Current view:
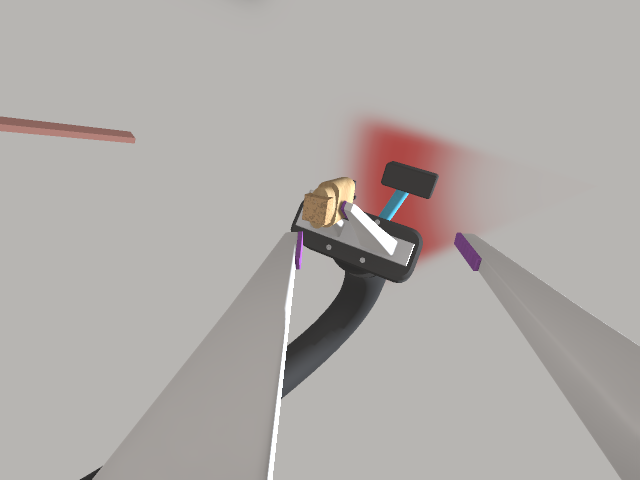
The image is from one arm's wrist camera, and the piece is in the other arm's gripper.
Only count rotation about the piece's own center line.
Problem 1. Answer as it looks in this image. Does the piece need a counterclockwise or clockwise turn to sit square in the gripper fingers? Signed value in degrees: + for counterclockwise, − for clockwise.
-6
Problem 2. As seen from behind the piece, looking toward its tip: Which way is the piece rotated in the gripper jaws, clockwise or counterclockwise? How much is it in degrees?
Clockwise, 6°
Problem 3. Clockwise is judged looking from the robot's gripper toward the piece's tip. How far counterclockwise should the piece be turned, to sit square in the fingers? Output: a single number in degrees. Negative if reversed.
6
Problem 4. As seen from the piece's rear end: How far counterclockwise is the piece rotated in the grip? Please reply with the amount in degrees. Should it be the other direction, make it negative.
-6
